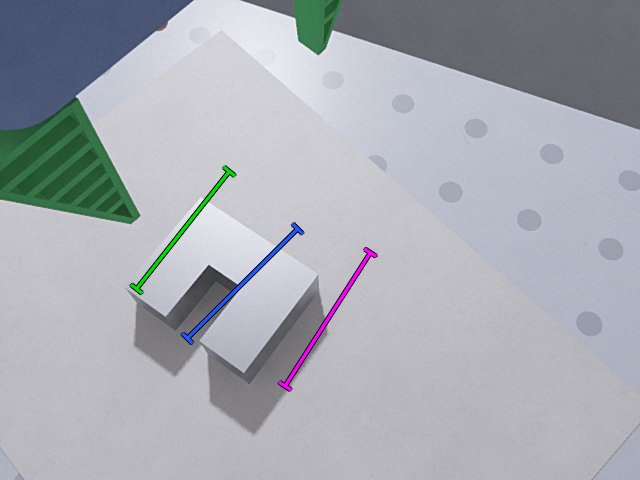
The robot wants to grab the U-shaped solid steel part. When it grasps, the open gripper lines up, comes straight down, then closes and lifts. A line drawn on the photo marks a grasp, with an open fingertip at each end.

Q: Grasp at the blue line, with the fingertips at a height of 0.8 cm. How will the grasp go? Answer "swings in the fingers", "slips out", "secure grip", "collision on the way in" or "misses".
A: secure grip
